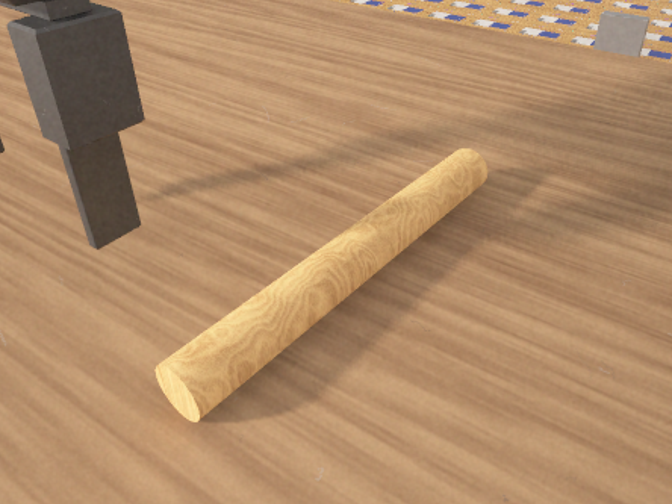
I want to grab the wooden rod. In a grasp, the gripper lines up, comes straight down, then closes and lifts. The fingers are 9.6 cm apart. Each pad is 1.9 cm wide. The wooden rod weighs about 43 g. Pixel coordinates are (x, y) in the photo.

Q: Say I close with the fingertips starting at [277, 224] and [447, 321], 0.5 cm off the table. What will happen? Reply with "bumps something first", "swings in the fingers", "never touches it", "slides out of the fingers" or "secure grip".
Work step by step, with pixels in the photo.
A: Way in: clear.
The fingers overlap it by 1.7 cm from their tips.
Width at the pads: 2.2 cm
Once gripped, the pads press on it head-on.
Weight: about 43 g
Center of mass: [358, 253], 0.3 cm horizontally from the middle of where it's gripped
The pads can hold that.
Answer: secure grip
